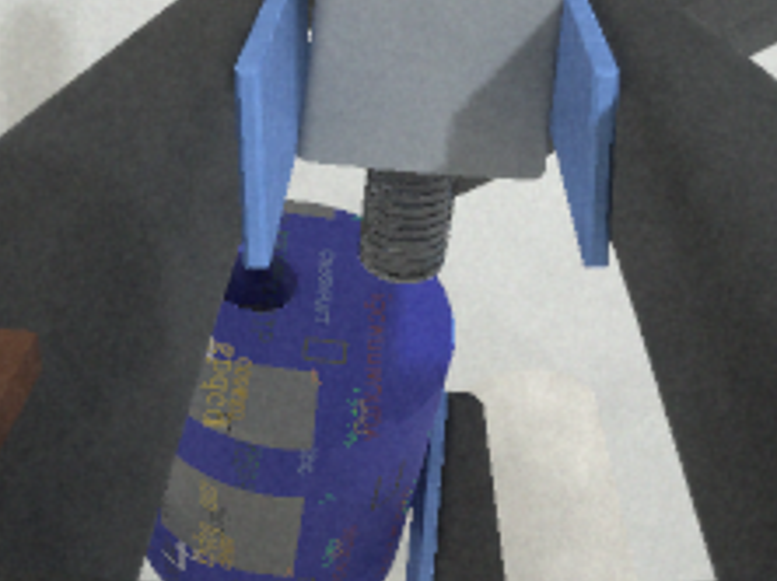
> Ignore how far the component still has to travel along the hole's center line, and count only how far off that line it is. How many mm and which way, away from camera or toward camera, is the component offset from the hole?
14.6 mm toward the camera.

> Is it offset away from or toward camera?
Toward

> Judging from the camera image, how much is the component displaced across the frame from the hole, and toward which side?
17.0 mm toward the right

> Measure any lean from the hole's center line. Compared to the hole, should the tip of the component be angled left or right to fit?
Left.

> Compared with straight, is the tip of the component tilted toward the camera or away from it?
The tip is tilted 7.7° toward the camera.

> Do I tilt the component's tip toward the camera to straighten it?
No.

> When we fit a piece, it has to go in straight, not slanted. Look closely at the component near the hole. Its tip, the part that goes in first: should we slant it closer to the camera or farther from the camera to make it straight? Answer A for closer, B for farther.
B
